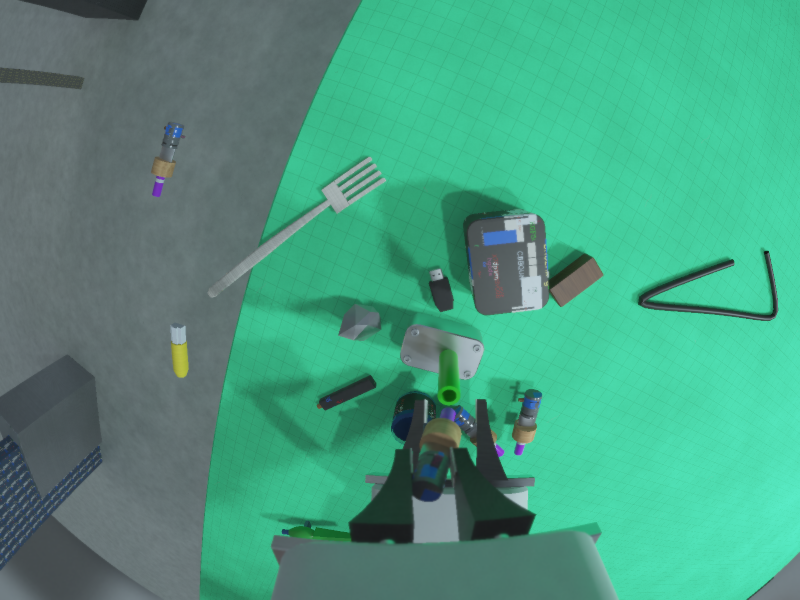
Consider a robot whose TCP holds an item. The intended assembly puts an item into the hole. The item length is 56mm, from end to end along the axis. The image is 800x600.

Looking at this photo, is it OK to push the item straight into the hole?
No. Swing the item's back end 9 degrees right, pivoting on its leading end. Move the item 0.002 m toward the camera. Then slide it straight in.
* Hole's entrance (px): (449, 395)
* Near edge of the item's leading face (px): (448, 407)
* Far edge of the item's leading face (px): (448, 418)
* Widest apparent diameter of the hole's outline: 15 px
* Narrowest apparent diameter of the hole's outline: 13 px
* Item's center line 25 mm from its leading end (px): (439, 443)
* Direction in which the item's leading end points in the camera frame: [0.27, -0.29, 0.92]
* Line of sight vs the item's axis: 35 degrees
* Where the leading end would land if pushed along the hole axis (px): (448, 399)
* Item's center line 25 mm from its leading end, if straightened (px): (448, 444)
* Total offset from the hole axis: 0.002 m
